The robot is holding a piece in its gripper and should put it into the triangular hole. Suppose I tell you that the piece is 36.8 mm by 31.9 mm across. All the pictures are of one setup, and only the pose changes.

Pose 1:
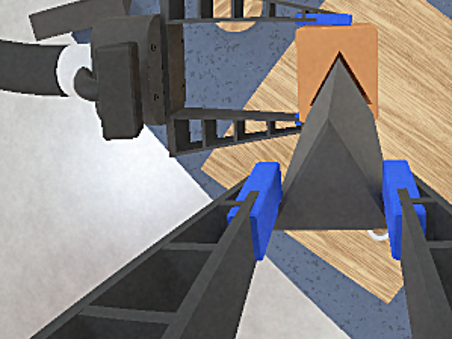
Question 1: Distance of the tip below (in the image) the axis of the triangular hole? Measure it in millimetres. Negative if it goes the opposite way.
0
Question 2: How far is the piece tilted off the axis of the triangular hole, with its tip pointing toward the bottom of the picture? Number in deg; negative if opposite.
0
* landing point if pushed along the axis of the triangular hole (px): (340, 87)
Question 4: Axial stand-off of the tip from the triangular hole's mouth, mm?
Can't tell exactly when looking along the axis: probably 23 to 52 mm. A look from the side would settle it.

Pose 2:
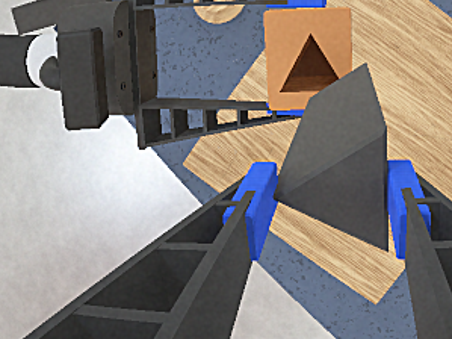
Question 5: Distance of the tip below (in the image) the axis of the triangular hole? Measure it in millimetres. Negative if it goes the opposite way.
+11
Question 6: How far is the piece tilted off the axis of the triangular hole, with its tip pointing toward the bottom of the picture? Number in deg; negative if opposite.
0
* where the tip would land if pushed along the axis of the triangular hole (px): (348, 92)
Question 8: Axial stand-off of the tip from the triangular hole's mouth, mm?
Can't tell exactly when looking along the axis: probably 7 to 34 mm. A look from the side would settle it.
